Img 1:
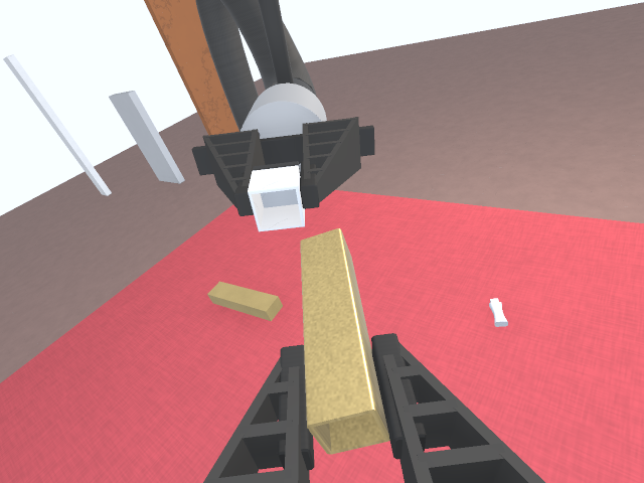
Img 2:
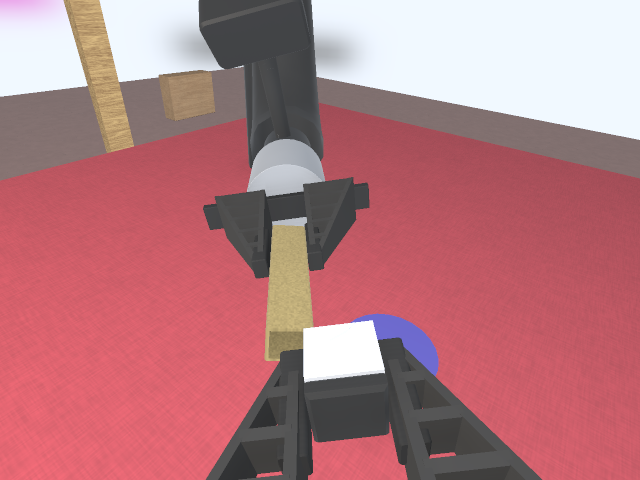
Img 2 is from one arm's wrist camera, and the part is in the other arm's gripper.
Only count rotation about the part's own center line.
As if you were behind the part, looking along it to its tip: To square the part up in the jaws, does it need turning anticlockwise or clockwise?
Clockwise
